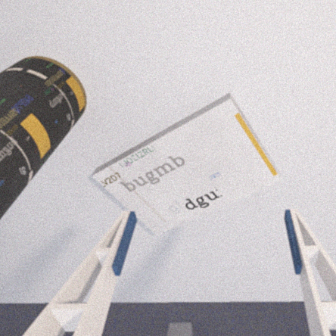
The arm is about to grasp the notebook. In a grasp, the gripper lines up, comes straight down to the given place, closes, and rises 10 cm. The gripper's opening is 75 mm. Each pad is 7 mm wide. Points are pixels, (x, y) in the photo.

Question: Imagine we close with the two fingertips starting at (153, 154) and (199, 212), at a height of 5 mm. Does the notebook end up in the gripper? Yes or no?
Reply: No
